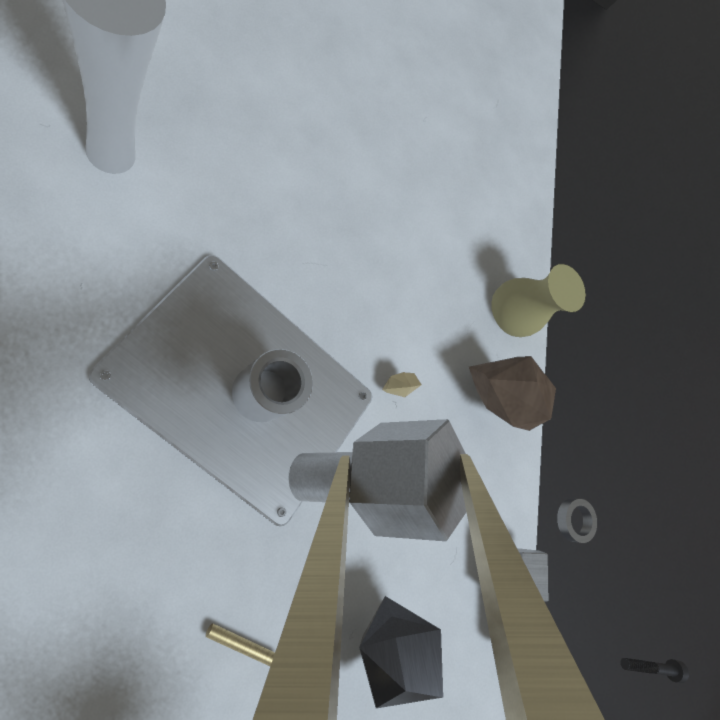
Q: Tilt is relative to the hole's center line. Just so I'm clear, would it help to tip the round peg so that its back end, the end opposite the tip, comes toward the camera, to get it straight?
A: Yes

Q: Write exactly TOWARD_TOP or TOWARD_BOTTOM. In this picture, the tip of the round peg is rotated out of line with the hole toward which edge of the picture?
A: TOWARD_TOP

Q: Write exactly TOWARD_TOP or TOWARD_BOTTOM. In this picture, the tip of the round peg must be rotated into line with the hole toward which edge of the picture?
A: TOWARD_BOTTOM

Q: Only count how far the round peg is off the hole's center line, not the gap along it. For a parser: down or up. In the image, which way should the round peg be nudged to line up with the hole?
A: up

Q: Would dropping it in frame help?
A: No

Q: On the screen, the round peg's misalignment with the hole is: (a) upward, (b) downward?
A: (b) downward

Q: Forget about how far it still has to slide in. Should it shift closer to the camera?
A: No
